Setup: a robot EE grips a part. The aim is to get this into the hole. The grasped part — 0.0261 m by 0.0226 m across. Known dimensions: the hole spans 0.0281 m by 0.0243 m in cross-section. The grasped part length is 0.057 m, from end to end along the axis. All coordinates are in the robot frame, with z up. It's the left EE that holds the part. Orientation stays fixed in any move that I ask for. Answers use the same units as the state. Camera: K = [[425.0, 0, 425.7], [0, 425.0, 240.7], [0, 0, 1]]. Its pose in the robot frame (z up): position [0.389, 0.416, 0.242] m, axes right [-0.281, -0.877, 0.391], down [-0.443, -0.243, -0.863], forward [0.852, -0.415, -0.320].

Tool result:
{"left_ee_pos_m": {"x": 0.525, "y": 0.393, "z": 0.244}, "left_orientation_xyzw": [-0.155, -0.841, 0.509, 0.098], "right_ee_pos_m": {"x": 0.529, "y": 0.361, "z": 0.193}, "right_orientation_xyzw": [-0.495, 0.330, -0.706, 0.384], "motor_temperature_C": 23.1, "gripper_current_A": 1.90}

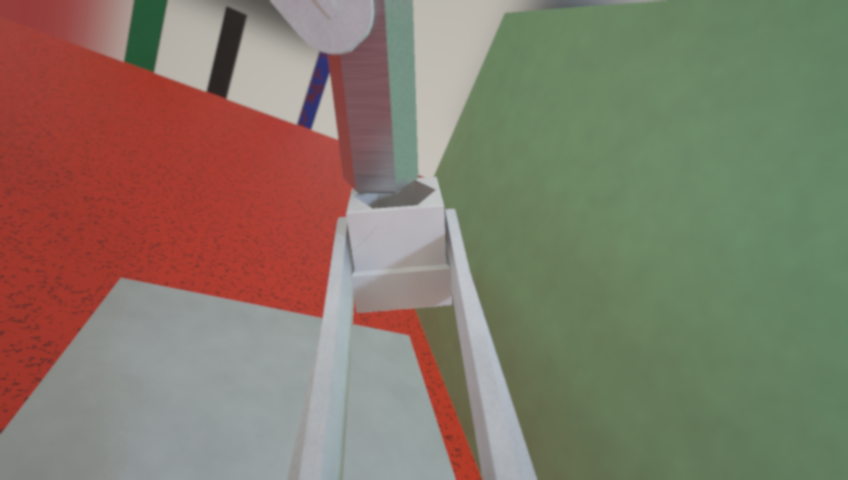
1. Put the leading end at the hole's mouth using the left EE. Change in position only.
{"x": -0.006, "y": -0.004, "z": -0.001}

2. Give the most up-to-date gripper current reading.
1.90 A
